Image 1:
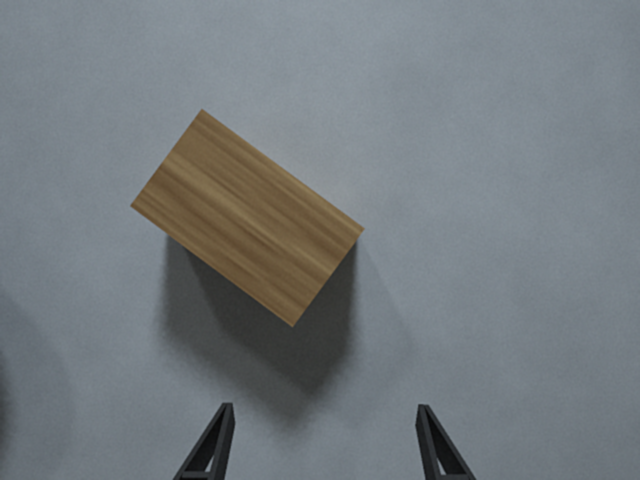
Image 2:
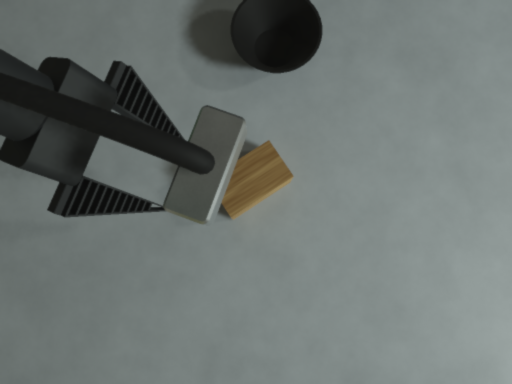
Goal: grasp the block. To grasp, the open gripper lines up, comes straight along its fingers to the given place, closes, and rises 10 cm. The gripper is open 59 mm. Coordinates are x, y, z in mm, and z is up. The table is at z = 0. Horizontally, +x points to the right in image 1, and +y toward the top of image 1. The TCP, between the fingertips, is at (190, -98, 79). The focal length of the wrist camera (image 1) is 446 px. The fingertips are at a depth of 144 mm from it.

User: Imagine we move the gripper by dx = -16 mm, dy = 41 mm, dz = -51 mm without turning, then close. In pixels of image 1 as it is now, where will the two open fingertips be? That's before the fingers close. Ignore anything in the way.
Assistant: (221, 275) and (355, 275)

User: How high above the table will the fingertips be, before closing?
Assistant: 28 mm

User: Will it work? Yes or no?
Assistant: No
